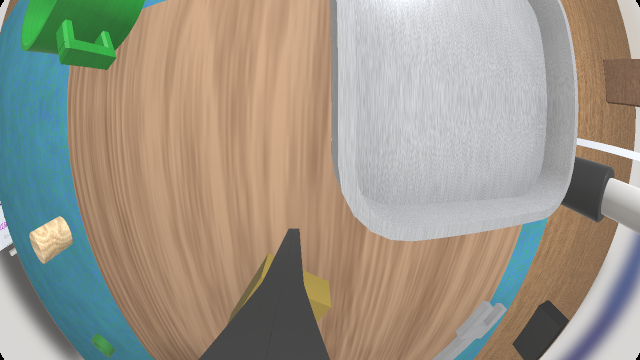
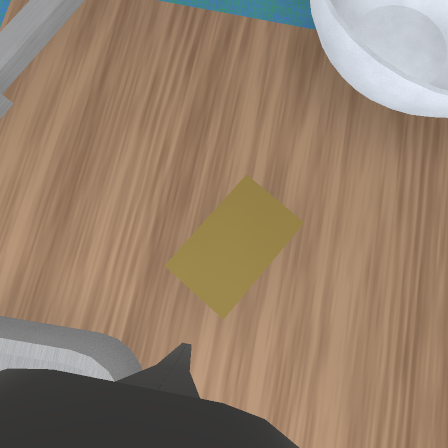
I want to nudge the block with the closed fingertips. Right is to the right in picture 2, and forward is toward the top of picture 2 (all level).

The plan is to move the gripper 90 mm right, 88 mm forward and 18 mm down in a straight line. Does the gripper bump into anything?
Yes
